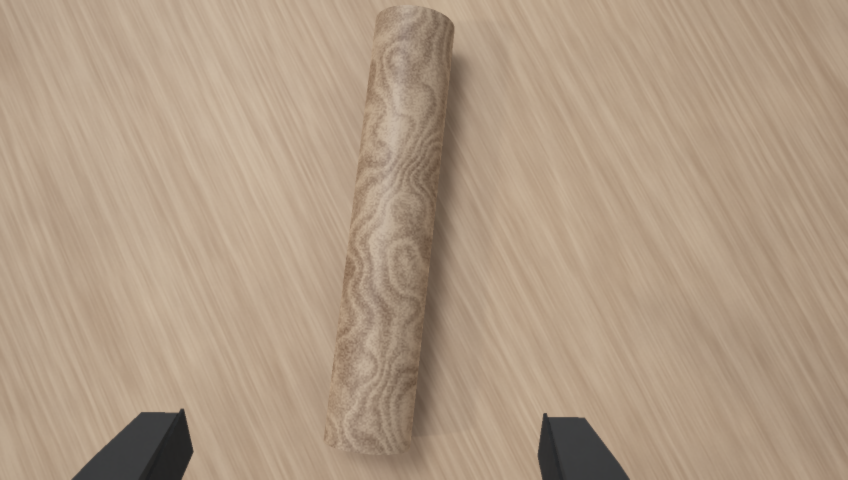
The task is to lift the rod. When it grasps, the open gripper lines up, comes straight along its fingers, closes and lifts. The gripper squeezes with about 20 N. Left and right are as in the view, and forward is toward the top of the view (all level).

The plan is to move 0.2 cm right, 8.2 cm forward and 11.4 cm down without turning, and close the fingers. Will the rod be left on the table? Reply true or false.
false
